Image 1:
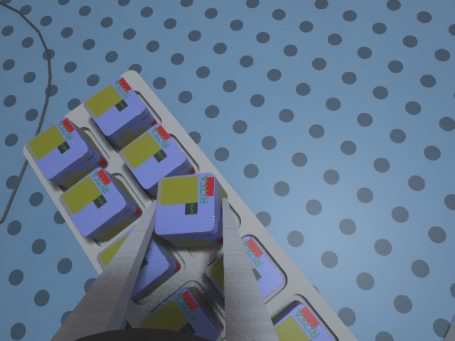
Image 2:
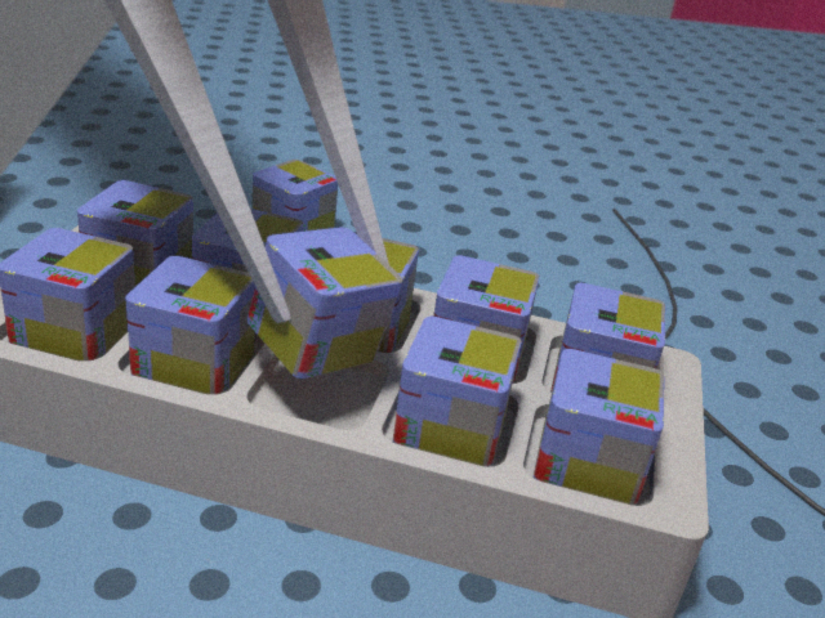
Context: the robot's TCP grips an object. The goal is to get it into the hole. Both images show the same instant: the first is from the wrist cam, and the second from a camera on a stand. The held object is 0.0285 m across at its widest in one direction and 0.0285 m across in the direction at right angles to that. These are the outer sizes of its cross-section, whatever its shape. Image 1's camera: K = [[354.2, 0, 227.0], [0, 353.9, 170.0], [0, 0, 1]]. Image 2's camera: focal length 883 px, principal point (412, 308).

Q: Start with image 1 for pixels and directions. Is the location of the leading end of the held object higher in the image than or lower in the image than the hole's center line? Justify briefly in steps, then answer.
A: Leading end at (202, 219), hole at (202, 218)
Gap along the axis ≈ 14.6 mm
Pushed straight in, it lands at (206, 223)
Its miss has a component of 4.5 px toward the bottom of the picture
Scale that way ≈ 1.74 px/mm
Offset = 4.5 / 1.74 = 2.6 mm
Final answer: Lower
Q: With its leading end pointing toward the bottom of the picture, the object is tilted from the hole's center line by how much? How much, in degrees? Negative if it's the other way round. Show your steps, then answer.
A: Leading end at (202, 219)
20 mm back along its center line: (190, 207)
If it were straight, that would be at (195, 212)
The difference has a component of 5.0 px toward the top of the picture
At about 2.05 px/mm, that's 5.0 / 2.05 = 2.4 mm
Its tail end leans asin(2.4 / 20) = 7° that way, so its leading end points toward the bottom of the picture
Final answer: 7
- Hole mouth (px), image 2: (320, 383)
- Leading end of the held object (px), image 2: (311, 339)
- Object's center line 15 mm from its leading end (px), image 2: (324, 297)
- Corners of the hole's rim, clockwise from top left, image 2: (286, 338), (393, 364), (359, 434), (239, 403)
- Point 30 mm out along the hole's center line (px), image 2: (326, 296)
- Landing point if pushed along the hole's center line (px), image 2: (308, 380)
